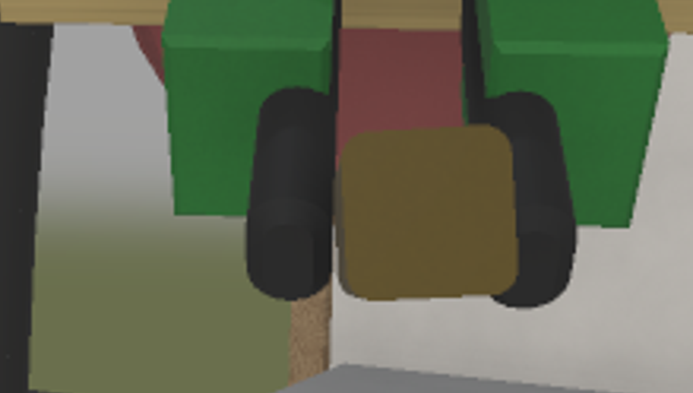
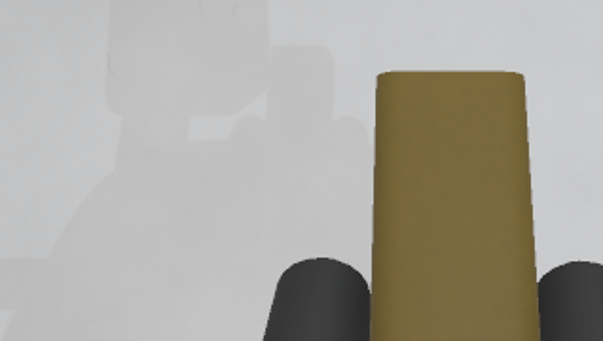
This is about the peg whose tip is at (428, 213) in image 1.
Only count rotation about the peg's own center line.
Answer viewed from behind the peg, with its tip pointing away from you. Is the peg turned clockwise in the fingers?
Yes
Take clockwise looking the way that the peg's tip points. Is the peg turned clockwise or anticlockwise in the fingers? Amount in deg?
Clockwise, 5 degrees
